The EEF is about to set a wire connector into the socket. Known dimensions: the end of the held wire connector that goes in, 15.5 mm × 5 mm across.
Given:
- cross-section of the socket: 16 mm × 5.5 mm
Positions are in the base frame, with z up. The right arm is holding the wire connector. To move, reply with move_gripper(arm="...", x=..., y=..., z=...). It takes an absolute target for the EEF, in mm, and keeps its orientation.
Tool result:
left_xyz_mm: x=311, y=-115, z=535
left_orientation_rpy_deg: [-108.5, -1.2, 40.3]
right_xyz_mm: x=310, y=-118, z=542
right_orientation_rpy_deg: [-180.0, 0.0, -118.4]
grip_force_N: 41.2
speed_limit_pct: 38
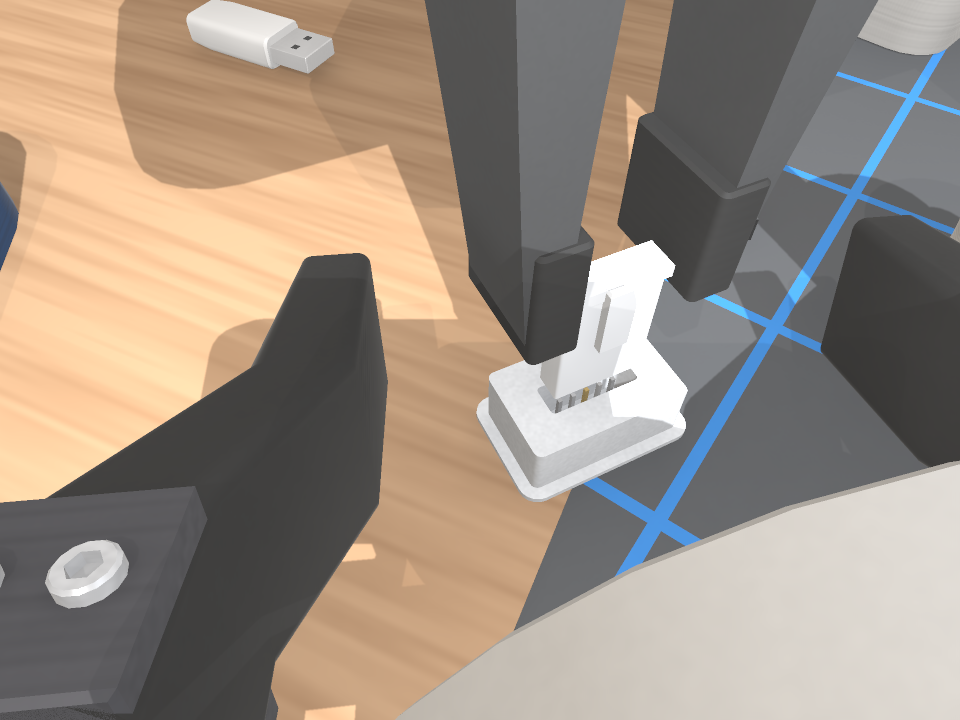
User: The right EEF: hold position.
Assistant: move_gripper(arm="right", x=310, y=-118, z=542)
